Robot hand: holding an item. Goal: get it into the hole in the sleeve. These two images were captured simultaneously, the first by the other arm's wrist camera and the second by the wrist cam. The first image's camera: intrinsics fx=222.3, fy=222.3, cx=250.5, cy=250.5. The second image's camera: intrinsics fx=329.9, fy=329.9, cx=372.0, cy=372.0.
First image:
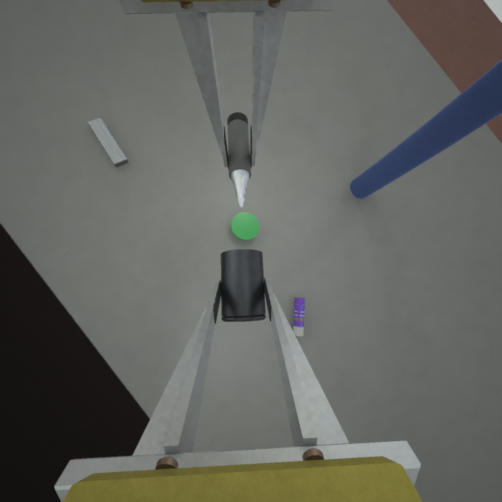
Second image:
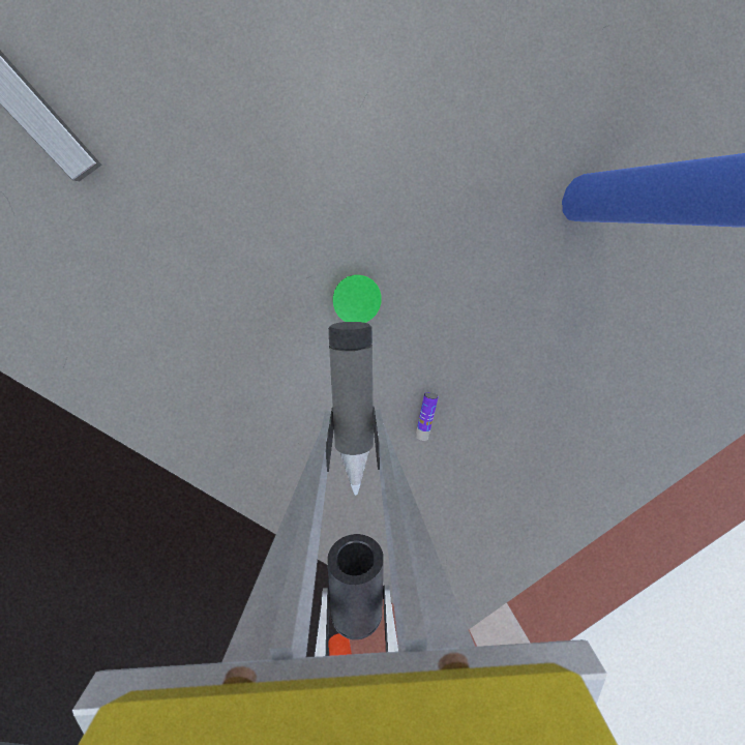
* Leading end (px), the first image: (241, 207)
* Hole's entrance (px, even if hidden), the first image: (241, 254)
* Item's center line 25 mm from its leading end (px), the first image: (240, 180)
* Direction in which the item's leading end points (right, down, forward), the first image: [0.05, 0.96, -0.28]
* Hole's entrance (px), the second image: (355, 557)
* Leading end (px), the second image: (355, 493)
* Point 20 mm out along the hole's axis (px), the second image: (354, 530)
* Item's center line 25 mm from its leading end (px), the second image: (354, 452)
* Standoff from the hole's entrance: 40 mm
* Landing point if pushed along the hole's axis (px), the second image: (357, 548)
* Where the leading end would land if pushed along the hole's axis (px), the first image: (243, 255)

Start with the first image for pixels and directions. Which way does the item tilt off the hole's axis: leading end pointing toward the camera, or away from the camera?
Toward

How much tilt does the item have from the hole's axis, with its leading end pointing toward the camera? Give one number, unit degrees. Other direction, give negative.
3

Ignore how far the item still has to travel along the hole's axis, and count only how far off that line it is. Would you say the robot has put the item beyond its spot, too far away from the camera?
Yes

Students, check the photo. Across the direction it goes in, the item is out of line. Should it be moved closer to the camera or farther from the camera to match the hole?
Closer

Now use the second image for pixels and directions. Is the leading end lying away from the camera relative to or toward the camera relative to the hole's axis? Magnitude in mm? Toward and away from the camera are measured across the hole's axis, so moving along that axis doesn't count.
Away, 5 mm

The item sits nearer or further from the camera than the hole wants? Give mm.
Further, 5 mm.
